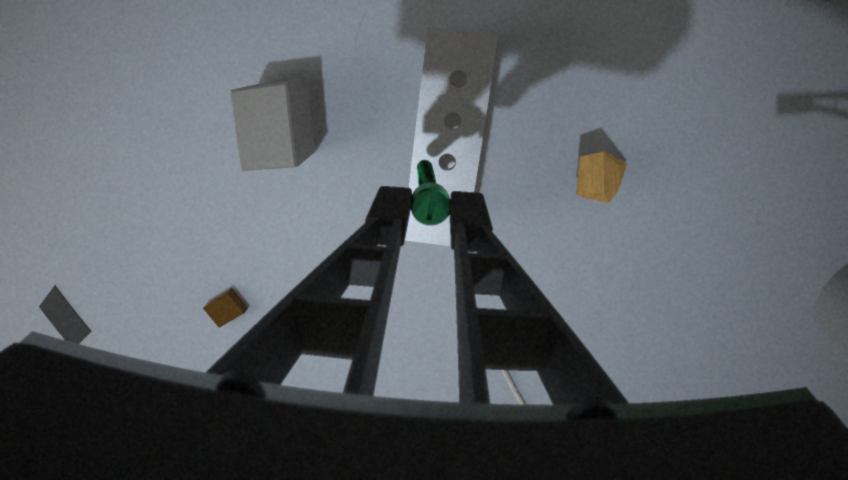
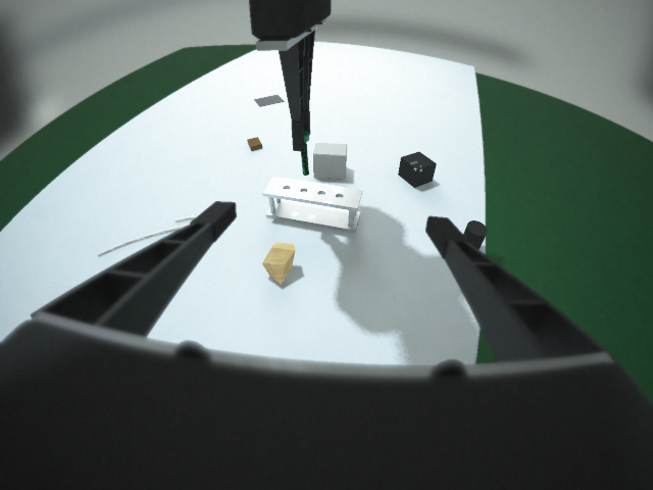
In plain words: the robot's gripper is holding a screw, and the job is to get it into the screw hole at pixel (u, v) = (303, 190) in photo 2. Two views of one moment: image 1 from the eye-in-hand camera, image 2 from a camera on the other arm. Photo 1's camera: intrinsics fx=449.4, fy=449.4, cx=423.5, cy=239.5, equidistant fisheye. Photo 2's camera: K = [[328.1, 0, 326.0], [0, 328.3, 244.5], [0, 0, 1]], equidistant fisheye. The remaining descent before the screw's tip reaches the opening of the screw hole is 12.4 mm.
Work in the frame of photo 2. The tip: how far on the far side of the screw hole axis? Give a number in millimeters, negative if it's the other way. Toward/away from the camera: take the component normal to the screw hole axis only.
8
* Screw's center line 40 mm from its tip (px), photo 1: (430, 204)
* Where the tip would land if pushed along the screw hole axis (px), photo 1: (425, 159)
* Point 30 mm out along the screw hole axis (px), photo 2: (302, 162)
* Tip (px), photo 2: (306, 173)
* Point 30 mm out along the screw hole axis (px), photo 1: (448, 183)
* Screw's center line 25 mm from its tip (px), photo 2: (304, 151)
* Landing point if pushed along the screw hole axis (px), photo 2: (306, 184)
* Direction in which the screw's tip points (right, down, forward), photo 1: [-0.04, -0.42, 0.91]
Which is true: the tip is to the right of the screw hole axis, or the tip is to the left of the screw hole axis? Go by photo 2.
Right
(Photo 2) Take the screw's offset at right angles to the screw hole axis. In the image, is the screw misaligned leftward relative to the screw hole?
No
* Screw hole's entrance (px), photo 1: (447, 162)
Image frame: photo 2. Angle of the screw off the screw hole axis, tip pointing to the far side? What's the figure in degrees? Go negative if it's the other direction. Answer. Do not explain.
4
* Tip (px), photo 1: (424, 167)
